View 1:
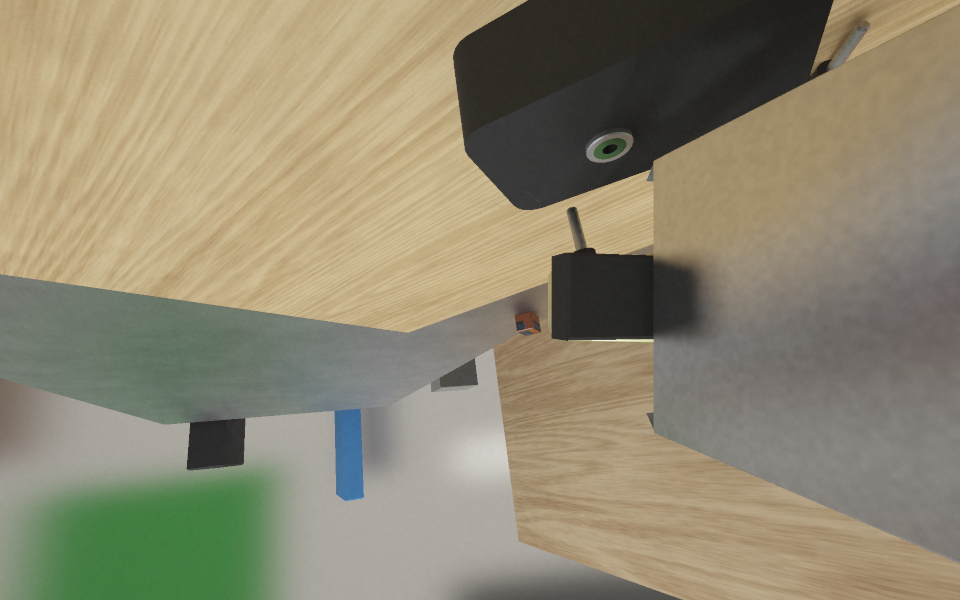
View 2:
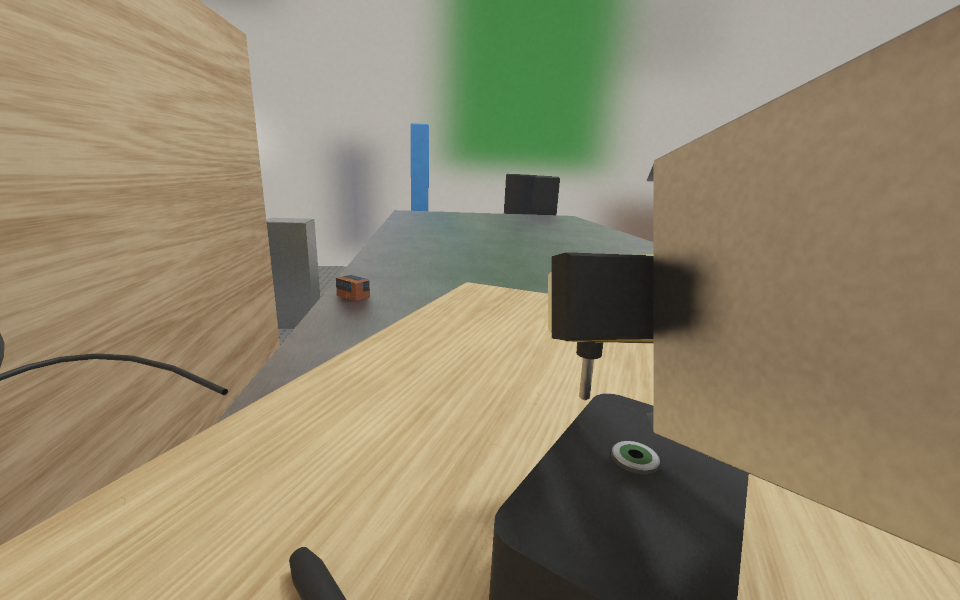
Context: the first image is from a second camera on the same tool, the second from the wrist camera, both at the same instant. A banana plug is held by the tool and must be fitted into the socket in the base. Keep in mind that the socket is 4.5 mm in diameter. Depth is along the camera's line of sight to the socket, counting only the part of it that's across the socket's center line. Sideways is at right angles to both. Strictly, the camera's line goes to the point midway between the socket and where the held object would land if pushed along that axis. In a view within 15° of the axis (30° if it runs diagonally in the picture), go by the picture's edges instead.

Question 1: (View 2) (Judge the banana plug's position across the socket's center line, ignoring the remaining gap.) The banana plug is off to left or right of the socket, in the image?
Left

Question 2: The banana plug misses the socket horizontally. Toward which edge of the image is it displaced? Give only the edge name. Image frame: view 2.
left

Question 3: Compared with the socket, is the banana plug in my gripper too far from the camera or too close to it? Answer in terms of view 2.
It's too far from the camera.

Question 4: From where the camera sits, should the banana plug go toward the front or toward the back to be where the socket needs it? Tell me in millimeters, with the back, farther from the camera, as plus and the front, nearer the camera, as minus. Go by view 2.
-24 mm

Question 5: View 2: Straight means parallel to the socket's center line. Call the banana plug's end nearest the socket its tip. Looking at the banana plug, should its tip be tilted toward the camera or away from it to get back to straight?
toward
